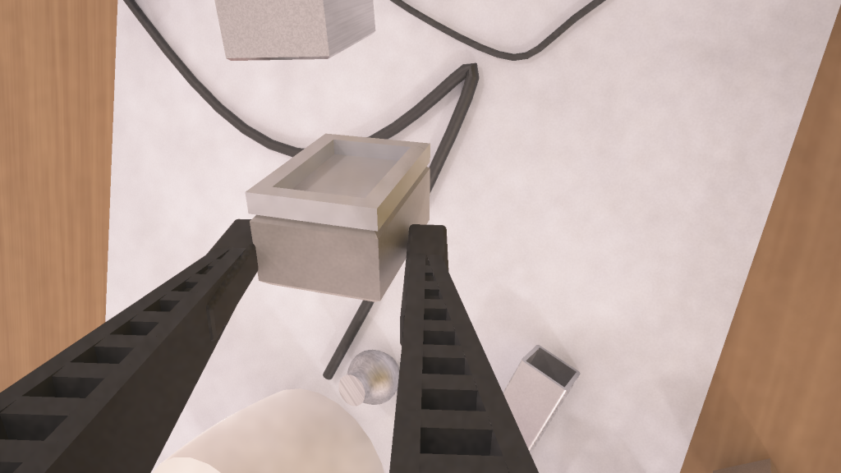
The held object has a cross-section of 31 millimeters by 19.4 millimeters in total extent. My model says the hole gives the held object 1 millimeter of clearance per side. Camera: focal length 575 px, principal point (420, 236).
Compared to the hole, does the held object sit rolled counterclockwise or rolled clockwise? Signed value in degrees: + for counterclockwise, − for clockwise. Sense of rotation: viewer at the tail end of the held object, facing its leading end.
+5

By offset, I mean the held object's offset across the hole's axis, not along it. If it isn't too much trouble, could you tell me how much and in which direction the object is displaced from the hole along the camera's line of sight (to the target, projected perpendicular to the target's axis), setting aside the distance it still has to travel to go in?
8 mm toward the camera

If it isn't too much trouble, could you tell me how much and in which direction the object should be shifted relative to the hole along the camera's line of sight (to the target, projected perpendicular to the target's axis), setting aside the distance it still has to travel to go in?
8 mm away from the camera

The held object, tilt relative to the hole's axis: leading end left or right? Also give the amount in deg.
3° right

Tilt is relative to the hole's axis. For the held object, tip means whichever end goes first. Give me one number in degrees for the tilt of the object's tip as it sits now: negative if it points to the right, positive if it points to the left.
-3°

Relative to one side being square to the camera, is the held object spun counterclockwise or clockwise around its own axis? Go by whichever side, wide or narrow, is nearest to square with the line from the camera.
Clockwise

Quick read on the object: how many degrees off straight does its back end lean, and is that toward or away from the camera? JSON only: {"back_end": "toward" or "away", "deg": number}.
{"back_end": "away", "deg": 2}

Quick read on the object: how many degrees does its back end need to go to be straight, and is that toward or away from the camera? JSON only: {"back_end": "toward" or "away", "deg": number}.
{"back_end": "toward", "deg": 2}
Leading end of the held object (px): (308, 46)
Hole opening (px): (347, 165)
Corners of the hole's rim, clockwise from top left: (272, 186), (333, 139), (410, 146), (364, 198)
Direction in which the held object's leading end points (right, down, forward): [0.05, 0.89, 0.45]
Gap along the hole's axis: 28 mm
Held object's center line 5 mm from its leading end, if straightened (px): (306, 19)
